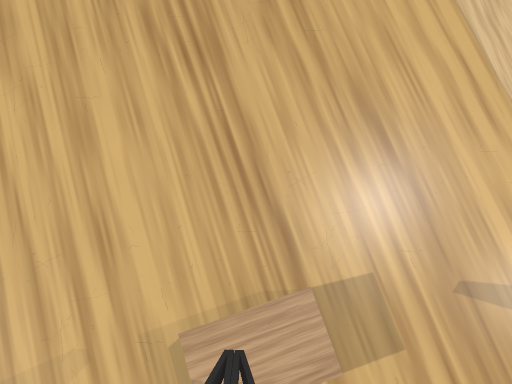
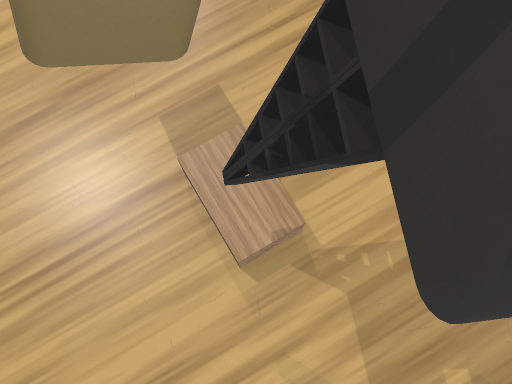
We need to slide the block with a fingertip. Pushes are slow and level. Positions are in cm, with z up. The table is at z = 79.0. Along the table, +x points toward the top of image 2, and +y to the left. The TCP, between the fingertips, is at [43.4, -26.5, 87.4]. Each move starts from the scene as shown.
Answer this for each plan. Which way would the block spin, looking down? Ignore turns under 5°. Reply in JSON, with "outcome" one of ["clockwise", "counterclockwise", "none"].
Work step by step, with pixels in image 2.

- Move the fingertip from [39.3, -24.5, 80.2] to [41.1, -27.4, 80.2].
Center of mass: [241, 195]
Path: [198, 285] to [252, 253]
Looking along the push, its line passes 3.1 cm right of the center of mass.
Pushing on the right turns it counterclockwise.
Answer: {"outcome": "counterclockwise"}

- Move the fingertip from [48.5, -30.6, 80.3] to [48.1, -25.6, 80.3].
Center of mass: [241, 195]
Path: [308, 125] to [222, 132]
Looking along the push, its line passes 3.9 cm right of the center of mass.
Pushing on the right turns it counterclockwise.
Answer: {"outcome": "counterclockwise"}

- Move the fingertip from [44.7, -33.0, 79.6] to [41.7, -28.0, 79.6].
Center of mass: [241, 195]
Path: [350, 192] to [264, 243]
Looking along the push, its line passes 2.8 cm left of the center of mass.
Pushing on the left turns it clockwise.
Answer: {"outcome": "clockwise"}

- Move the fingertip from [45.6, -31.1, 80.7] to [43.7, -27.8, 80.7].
Center of mass: [241, 195]
Path: [317, 171] to [260, 205]
Looking along the push, its line passes 1.1 cm left of the center of mass.
Pushing on the left turns it clockwise.
Answer: {"outcome": "clockwise"}

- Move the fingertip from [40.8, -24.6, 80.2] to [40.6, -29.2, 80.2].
Center of mass: [241, 195]
Path: [201, 258] to [285, 262]
Looking along the push, its line passes 3.6 cm right of the center of mass.
Pushing on the right turns it counterclockwise.
Answer: {"outcome": "counterclockwise"}

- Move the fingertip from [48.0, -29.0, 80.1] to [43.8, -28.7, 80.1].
Center of mass: [241, 195]
Path: [280, 135] to [274, 205]
Looking along the push, its line passes 1.9 cm left of the center of mass.
Pushing on the left turns it clockwise.
Answer: {"outcome": "clockwise"}

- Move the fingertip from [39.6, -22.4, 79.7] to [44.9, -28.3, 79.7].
Center of mass: [241, 195]
Path: [161, 281] to [268, 188]
Looking along the push, its line passes 0.6 cm right of the center of mass.
Pushing on the right turns it counterclockwise.
Answer: {"outcome": "counterclockwise"}

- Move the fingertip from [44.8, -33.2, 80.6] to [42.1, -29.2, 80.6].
Center of mass: [241, 195]
Path: [356, 185] to [285, 233]
Looking along the push, its line passes 3.2 cm left of the center of mass.
Pushing on the left turns it clockwise.
Answer: {"outcome": "clockwise"}
